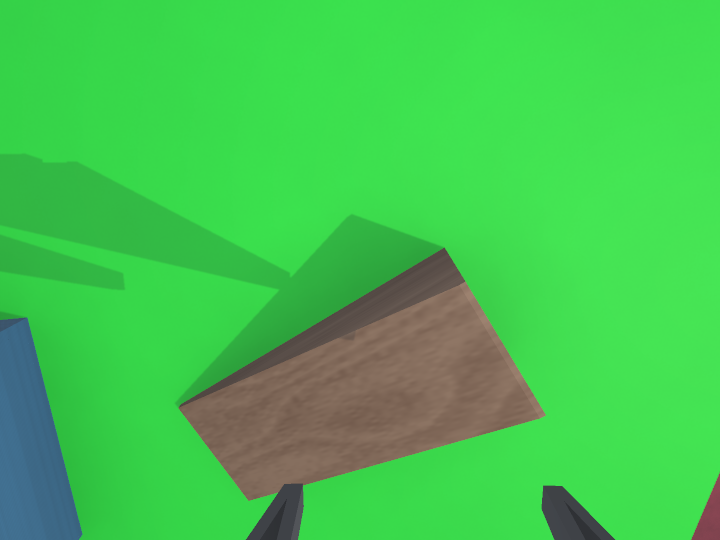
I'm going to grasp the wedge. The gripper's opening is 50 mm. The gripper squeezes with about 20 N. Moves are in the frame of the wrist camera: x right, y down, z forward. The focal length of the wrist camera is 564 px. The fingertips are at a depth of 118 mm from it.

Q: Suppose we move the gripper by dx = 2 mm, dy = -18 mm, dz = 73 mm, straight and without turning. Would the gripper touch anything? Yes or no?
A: Yes

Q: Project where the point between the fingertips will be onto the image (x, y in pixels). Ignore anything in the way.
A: (403, 357)

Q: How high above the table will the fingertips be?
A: 21 mm
